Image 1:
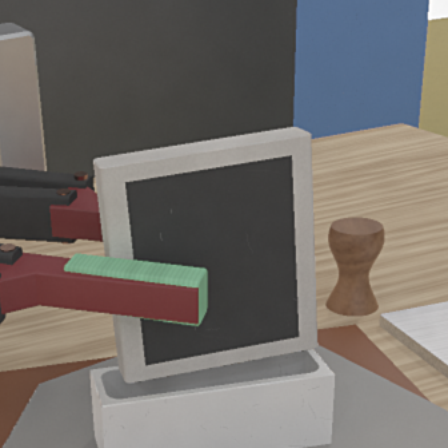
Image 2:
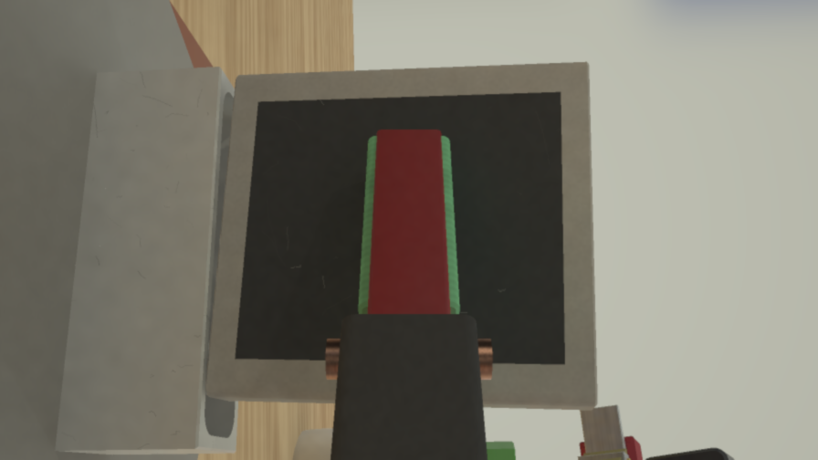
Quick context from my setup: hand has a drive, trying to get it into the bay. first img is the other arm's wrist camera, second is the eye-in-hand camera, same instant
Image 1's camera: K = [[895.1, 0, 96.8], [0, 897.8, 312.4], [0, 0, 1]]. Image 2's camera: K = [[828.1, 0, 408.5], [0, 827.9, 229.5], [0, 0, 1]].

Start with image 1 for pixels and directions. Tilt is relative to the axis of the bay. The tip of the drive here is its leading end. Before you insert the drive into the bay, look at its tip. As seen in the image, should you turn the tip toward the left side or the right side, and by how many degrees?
The left side, 4 degrees
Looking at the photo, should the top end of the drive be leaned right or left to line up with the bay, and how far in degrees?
Right, 4°
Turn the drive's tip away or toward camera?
away
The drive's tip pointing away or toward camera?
toward
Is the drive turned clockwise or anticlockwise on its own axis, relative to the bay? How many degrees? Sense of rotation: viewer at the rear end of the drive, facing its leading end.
1° anticlockwise
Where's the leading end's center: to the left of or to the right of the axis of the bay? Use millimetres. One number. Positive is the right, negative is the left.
2.6
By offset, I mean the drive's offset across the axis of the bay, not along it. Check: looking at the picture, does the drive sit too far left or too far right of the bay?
Too far right
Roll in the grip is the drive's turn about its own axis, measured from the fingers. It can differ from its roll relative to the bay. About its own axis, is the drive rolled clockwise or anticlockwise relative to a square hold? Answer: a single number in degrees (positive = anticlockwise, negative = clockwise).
32
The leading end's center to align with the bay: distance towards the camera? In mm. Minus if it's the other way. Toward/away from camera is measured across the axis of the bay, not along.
5.2
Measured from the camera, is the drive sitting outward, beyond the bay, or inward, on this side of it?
Outward
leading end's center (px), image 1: (217, 357)
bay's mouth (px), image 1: (209, 371)
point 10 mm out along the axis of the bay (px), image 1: (209, 342)
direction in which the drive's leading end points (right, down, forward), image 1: [0.12, 0.92, 0.38]
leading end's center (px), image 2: (232, 234)
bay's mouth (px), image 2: (228, 260)
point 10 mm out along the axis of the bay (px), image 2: (280, 258)
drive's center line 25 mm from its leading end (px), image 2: (363, 233)
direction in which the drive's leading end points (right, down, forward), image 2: [-0.99, 0.01, 0.15]
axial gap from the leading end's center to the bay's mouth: 1.9 mm
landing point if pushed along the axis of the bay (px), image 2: (223, 234)
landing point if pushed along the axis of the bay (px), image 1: (217, 363)
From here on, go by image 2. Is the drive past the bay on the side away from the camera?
No
